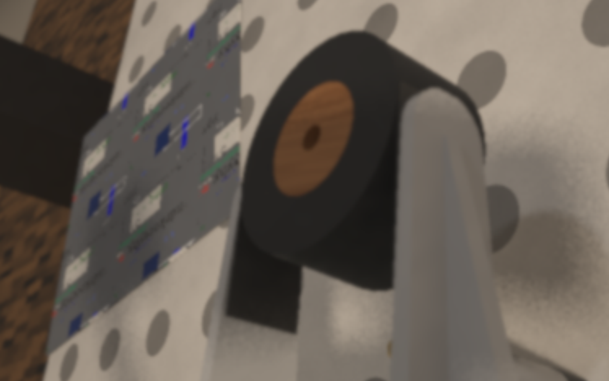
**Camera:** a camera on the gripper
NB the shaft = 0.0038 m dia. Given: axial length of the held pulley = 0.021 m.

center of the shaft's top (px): (391, 346)
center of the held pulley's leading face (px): (401, 182)
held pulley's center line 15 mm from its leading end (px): (340, 151)
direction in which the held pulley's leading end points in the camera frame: [0.76, 0.42, 0.49]
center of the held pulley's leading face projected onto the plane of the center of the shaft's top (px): (408, 185)
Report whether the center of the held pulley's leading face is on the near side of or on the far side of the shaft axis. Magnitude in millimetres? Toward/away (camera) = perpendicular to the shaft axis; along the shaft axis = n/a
9 mm to the far side
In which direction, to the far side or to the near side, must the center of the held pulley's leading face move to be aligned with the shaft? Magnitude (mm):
9 mm to the near side
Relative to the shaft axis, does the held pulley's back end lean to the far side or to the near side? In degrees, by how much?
1° to the far side
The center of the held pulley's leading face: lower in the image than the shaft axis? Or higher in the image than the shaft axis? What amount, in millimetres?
27 mm higher
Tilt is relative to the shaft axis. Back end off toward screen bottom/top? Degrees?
Toward screen top, 2°
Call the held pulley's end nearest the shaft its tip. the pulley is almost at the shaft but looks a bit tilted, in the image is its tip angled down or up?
its tip is angled down.
